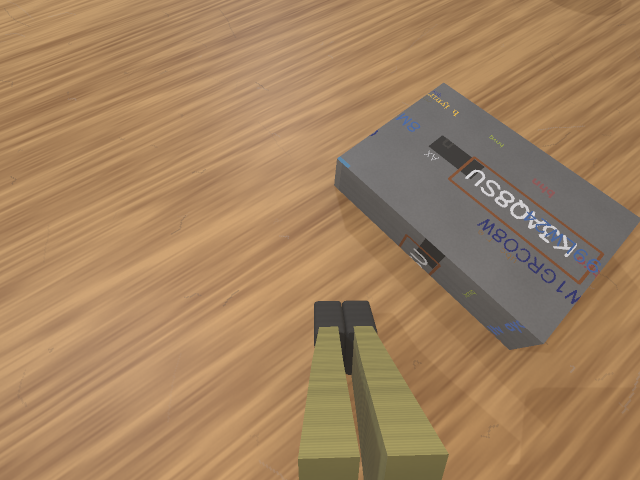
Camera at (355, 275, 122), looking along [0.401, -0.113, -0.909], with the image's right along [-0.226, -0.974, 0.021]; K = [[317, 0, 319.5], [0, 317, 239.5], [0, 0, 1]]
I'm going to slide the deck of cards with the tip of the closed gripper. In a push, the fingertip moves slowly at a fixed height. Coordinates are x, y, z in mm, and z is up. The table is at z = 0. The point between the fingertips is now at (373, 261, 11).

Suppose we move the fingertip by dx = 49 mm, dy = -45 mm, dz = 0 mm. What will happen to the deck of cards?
It slides, and turns clockwise by about 25° (seen from above).

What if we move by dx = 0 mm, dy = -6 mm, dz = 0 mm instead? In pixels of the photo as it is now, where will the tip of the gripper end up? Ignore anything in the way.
(357, 317)
